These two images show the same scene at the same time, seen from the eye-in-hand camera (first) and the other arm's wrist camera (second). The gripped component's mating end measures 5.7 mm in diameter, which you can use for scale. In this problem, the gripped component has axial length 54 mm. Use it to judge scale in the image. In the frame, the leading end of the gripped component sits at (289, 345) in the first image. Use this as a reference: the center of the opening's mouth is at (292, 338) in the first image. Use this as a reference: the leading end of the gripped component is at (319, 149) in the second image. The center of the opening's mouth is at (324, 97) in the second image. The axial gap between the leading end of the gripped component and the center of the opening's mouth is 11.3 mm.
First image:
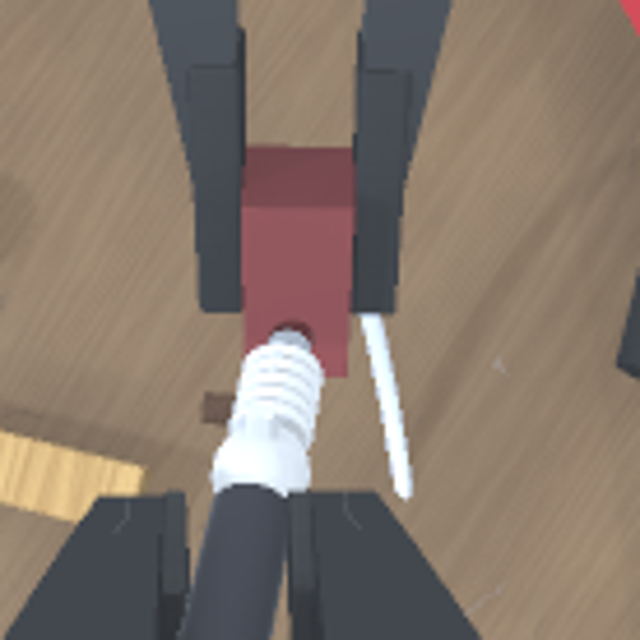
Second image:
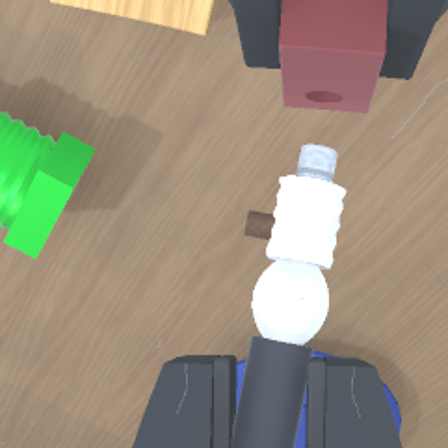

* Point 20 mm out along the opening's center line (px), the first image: (288, 435)
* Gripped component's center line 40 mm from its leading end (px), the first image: (239, 575)
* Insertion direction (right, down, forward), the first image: [0.05, -0.72, 0.69]
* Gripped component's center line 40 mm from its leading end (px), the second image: (270, 403)
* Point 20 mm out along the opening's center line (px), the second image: (316, 212)
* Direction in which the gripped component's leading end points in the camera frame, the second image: [0.19, -0.98, -0.07]
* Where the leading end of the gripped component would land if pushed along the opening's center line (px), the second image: (324, 81)
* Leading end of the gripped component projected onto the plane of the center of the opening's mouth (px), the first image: (291, 293)
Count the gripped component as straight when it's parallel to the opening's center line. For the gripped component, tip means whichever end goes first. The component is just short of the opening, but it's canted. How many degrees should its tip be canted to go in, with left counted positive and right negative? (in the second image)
+6°
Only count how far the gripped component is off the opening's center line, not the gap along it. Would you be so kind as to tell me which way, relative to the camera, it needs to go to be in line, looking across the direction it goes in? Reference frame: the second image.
Away from the camera
